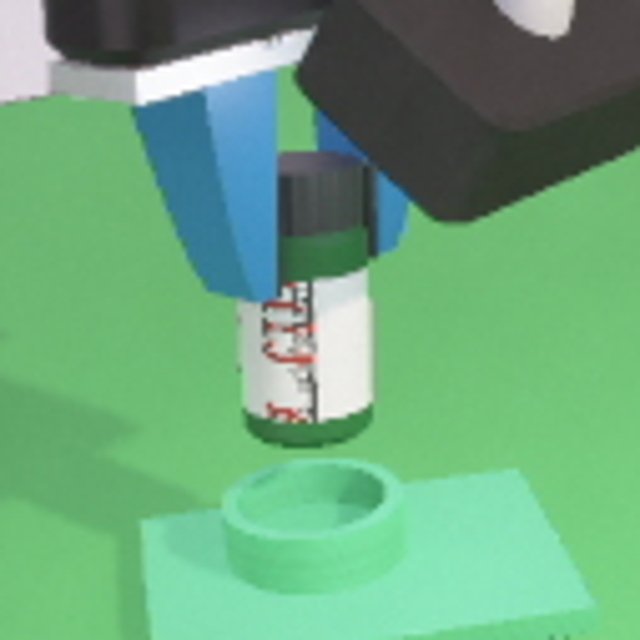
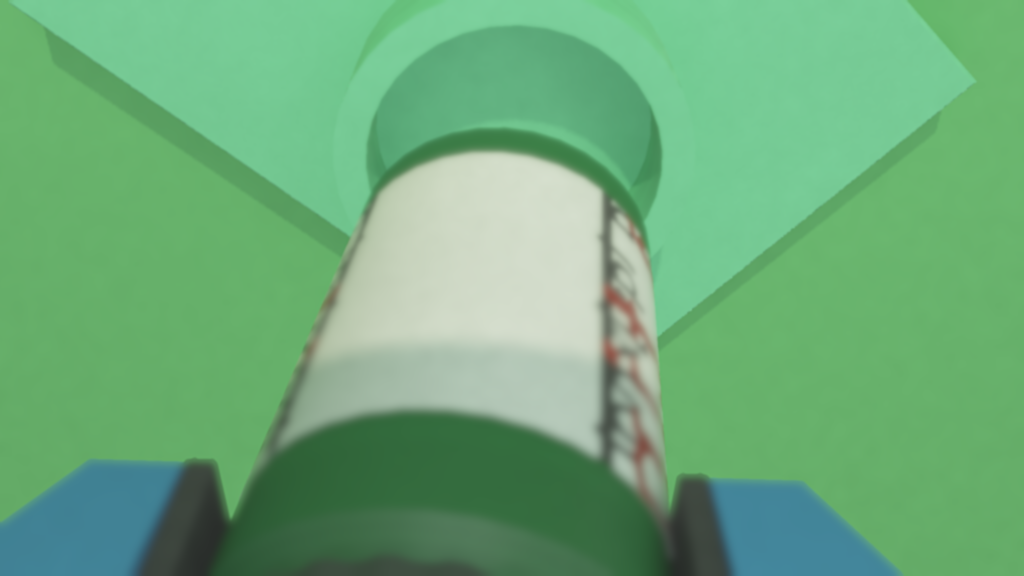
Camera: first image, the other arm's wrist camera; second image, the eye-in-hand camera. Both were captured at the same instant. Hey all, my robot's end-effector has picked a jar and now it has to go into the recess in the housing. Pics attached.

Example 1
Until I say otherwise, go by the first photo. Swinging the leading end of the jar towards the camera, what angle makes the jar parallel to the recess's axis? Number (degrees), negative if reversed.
-5

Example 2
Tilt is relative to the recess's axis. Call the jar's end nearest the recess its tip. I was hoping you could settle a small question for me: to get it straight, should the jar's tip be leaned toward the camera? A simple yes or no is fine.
No

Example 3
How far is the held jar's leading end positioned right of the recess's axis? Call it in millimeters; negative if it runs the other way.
+1

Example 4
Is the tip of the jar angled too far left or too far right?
Too far left

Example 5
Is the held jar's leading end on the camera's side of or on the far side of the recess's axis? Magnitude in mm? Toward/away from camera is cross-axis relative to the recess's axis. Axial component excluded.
Far side, 1 mm

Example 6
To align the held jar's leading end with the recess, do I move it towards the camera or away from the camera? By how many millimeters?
Towards, 1 mm
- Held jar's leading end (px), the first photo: (308,429)
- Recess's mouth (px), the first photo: (311,496)
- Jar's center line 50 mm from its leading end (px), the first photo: (299,185)
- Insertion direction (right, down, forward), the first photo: [0.04, 0.90, 0.44]
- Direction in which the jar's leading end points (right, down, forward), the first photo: [0.00, 0.93, 0.36]
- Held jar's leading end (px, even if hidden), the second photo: (504,247)
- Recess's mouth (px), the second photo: (514,171)
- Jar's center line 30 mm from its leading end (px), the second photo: (461,510)
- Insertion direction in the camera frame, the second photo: [0.00, -0.58, 0.82]
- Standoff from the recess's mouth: 15 mm
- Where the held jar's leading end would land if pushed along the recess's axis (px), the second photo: (505,171)
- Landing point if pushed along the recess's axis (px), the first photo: (314,494)

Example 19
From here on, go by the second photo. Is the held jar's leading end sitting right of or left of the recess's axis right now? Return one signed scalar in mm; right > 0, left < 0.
-1

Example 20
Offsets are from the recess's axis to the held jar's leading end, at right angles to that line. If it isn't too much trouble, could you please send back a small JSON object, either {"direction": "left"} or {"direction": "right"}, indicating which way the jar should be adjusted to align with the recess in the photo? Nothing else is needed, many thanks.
{"direction": "right"}
